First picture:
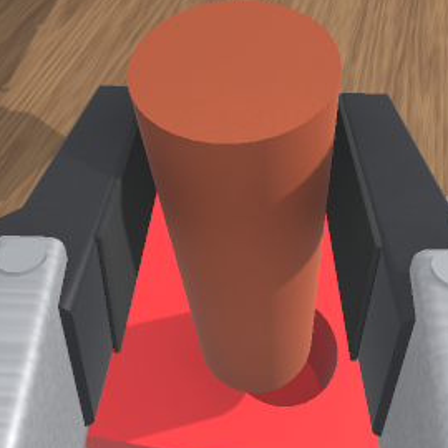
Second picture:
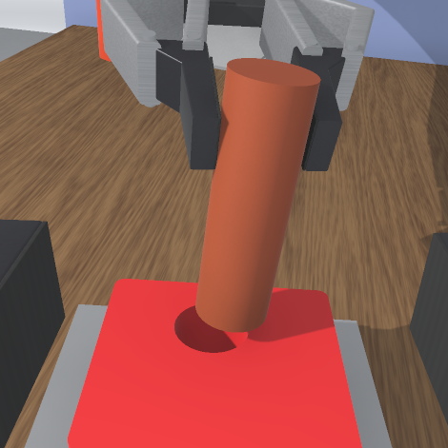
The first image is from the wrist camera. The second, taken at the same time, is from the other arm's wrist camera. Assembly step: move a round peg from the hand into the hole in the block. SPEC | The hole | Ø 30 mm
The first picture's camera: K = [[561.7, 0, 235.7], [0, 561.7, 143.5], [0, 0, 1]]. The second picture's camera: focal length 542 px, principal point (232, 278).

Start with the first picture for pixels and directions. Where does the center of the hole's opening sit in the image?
(281, 347)
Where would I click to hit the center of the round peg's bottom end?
(255, 335)
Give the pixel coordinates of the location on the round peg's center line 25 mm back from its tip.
(251, 290)
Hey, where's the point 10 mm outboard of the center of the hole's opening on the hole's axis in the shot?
(284, 332)
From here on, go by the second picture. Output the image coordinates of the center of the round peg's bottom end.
(231, 308)
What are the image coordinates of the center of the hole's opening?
(211, 326)
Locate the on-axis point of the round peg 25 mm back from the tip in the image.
(240, 255)
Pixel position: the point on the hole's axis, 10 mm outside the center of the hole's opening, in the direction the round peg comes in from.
(213, 307)
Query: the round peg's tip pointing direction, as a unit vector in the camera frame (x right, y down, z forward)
[-0.14, 0.81, 0.57]
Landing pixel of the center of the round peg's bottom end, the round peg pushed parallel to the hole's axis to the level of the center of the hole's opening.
(229, 325)
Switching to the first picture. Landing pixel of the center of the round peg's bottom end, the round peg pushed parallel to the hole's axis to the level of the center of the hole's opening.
(254, 348)
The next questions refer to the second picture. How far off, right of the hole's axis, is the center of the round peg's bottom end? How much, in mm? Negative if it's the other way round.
7
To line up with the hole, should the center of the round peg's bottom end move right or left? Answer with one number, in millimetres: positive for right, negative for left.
-7
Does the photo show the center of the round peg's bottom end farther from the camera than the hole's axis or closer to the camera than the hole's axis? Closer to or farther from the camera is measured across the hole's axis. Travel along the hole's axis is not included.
farther
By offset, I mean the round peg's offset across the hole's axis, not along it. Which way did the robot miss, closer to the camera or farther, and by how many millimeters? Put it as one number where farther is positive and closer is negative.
+2 mm
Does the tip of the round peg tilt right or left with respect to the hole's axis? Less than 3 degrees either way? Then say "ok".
left
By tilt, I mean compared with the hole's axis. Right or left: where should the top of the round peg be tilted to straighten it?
left
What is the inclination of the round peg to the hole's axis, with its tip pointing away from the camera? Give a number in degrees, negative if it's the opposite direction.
-1
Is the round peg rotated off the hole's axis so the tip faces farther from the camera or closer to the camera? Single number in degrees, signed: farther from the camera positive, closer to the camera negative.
-1
